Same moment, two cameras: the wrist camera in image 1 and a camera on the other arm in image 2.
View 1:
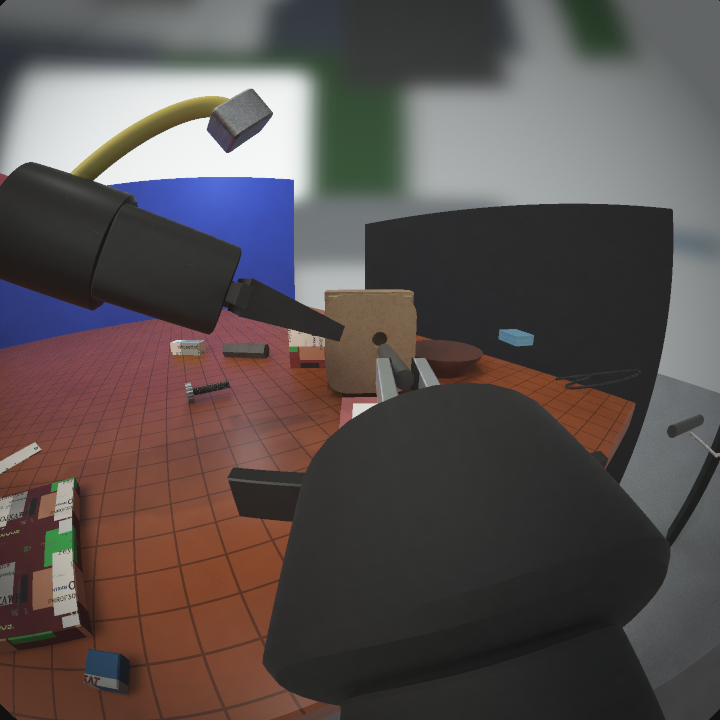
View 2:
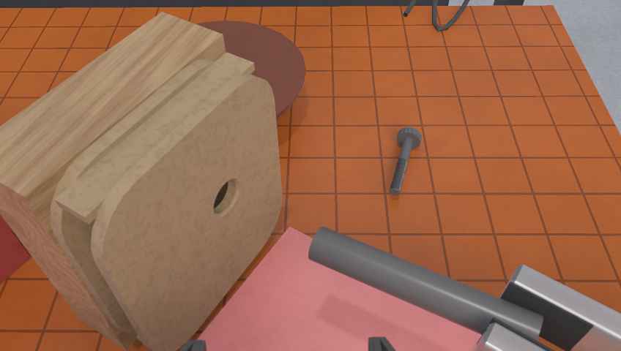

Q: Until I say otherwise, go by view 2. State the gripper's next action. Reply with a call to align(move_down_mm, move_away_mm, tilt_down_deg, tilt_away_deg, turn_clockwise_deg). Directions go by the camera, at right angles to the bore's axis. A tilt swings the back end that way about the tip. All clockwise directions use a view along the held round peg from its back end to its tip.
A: align(0.1, 0.0, 4, 1, 0)
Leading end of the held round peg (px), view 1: (384,351)
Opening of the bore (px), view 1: (380,339)
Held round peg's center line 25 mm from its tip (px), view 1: (390,359)
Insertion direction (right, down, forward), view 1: [-0.04, -0.28, 0.96]
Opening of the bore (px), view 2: (226,197)
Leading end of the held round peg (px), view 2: (316,243)
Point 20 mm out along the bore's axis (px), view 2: (275,222)
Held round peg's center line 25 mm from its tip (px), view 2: (390,273)
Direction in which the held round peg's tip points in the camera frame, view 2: [-0.88, -0.33, 0.35]
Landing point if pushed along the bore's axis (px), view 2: (227,197)
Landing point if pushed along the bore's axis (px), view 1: (380,339)
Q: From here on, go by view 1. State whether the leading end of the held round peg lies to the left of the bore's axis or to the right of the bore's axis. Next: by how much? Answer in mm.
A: 0.1 mm right
